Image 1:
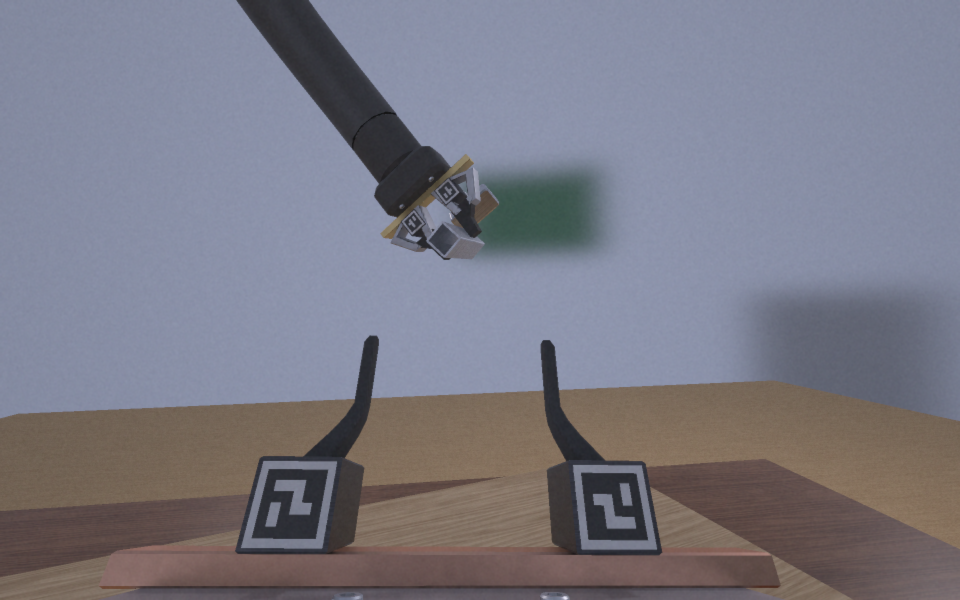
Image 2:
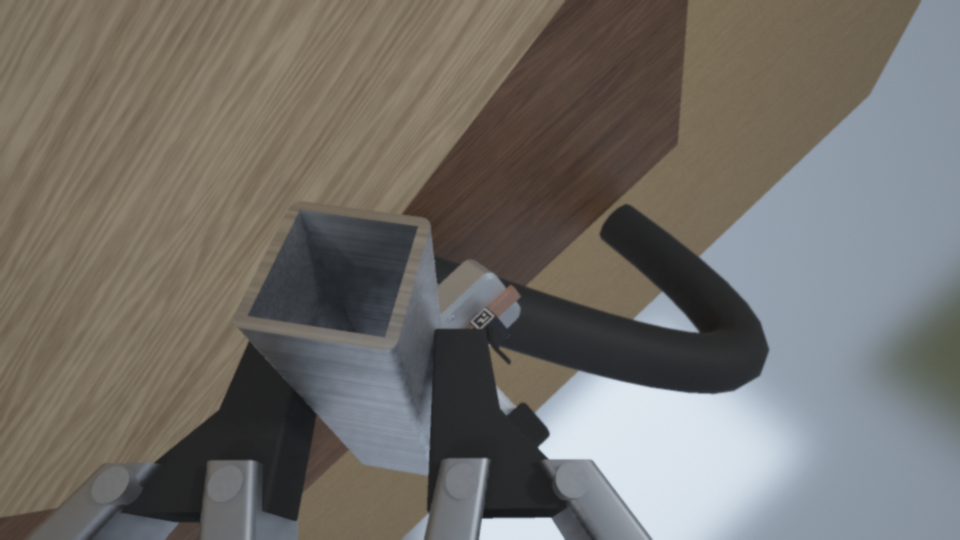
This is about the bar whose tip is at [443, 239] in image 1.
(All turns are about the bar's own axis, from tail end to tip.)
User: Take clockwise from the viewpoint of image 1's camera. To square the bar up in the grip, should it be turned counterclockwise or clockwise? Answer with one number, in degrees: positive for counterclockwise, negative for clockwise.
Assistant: -9.8
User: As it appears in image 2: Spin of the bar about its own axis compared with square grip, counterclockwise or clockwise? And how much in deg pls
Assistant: clockwise, 9.8 degrees
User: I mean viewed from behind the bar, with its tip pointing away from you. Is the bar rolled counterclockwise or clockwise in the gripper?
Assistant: clockwise
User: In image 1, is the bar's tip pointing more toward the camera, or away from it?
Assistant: toward
